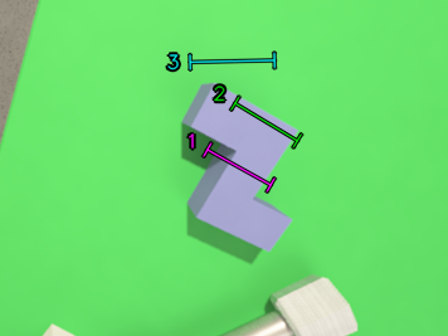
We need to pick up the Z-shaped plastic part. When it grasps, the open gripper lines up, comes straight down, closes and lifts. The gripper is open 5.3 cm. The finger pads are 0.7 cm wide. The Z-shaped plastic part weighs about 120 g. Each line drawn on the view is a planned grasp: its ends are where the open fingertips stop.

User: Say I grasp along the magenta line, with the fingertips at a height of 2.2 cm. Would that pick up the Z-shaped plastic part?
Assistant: Yes.
